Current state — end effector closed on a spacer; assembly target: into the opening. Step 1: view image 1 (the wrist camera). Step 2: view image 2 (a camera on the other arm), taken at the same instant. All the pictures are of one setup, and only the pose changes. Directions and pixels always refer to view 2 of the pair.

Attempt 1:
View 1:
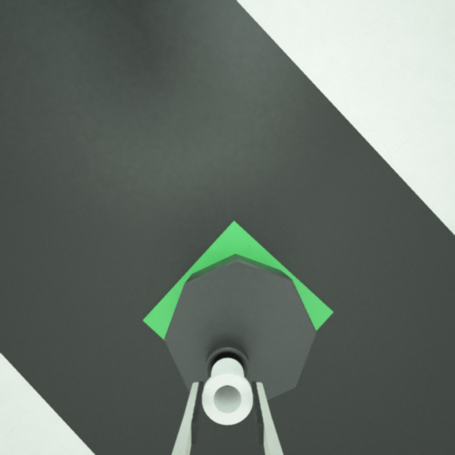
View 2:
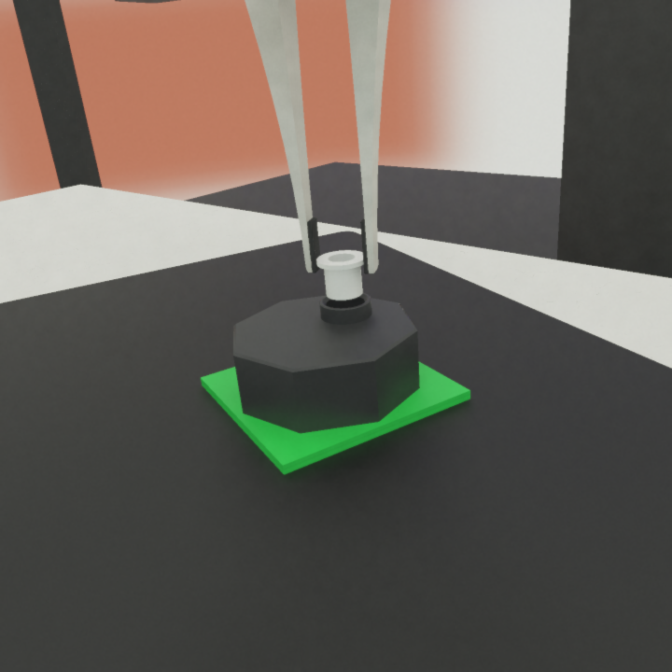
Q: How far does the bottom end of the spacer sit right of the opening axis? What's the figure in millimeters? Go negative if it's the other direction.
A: 0.0

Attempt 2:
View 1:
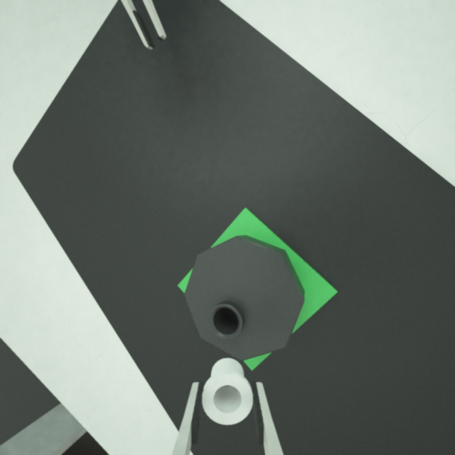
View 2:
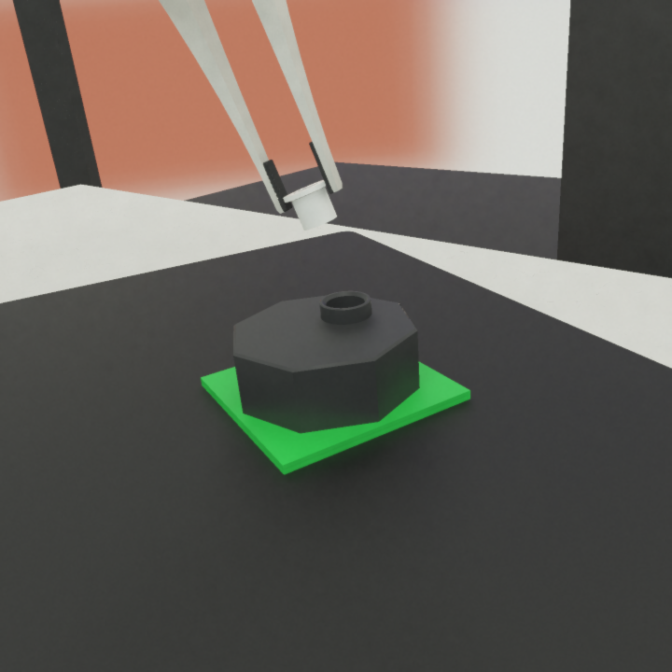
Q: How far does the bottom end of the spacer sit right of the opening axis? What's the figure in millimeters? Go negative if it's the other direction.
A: -7.8

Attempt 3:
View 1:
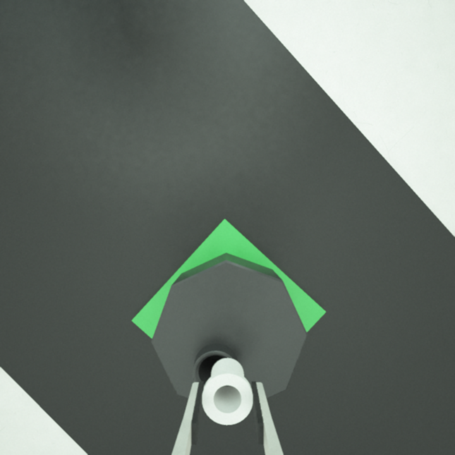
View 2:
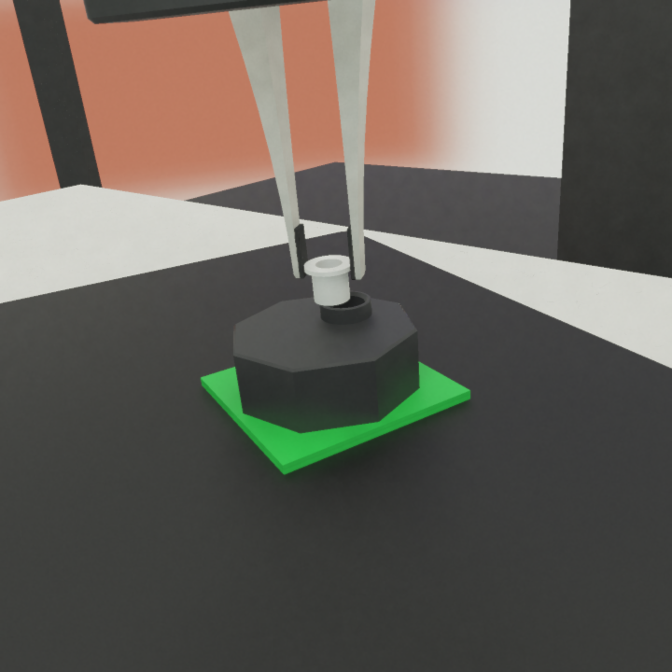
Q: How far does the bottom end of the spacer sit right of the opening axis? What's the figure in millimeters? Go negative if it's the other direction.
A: -5.6

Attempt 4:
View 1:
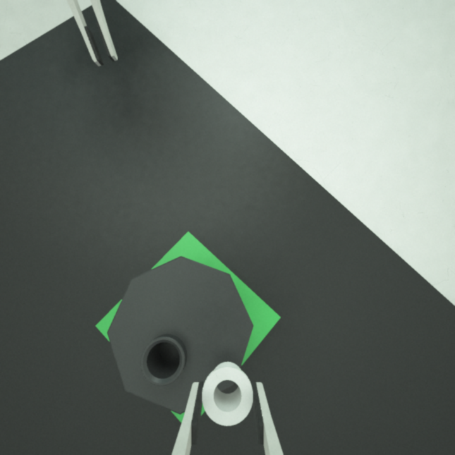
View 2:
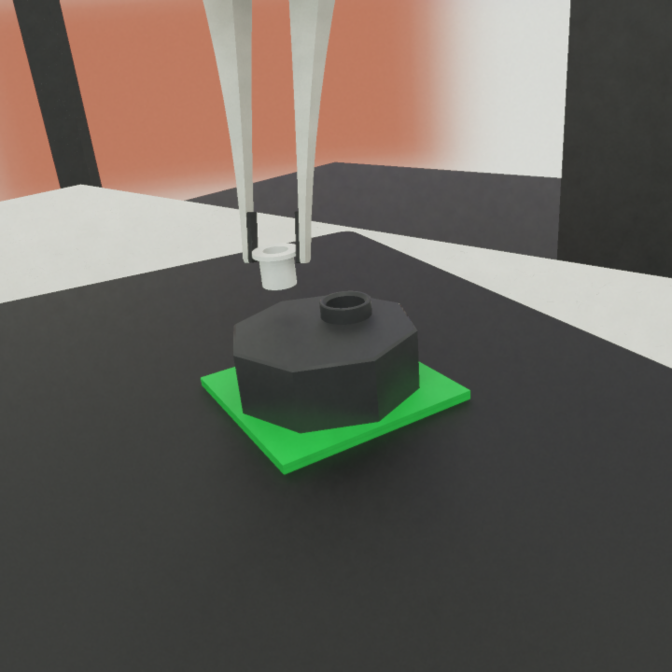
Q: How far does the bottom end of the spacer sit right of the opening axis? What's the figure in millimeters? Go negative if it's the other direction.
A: -28.5
